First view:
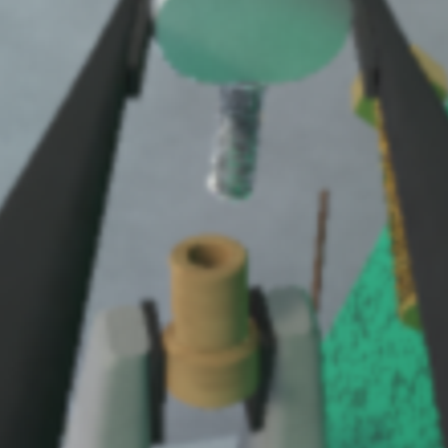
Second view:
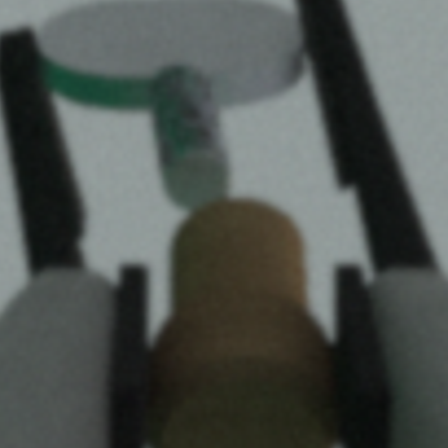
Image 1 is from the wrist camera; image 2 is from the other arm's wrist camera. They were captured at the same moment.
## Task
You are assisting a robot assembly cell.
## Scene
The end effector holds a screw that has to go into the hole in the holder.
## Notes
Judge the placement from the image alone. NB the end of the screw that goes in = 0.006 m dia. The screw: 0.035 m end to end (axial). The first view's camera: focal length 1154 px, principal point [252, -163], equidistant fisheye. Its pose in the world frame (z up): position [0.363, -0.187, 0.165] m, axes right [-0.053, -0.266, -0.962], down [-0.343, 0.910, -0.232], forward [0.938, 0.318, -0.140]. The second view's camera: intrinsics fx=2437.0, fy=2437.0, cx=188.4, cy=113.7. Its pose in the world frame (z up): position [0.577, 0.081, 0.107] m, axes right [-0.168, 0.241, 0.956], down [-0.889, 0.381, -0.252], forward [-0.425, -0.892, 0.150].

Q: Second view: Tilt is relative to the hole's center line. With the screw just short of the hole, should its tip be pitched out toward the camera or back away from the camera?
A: Back away from the camera

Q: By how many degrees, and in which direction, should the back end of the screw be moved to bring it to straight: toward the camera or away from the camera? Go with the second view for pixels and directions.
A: 5°, toward the camera

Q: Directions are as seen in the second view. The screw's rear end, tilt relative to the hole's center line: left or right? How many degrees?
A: left, 5°

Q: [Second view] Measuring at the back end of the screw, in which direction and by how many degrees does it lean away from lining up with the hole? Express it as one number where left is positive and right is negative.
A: +5°

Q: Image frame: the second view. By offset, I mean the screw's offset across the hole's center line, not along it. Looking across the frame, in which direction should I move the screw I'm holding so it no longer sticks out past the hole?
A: To the right.

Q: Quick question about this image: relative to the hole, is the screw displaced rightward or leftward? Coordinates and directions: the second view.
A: It's displaced leftward.
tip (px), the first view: [231, 188]
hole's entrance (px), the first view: [209, 254]
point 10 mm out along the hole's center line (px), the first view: [207, 193]
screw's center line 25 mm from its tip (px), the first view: [251, 24]
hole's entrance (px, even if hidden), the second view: [237, 250]
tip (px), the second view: [198, 182]
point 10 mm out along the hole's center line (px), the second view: [235, 181]
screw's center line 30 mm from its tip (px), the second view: [168, 34]
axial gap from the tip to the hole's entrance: 10.6 mm
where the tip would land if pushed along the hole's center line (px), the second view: [198, 255]
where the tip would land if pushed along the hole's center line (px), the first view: [231, 253]
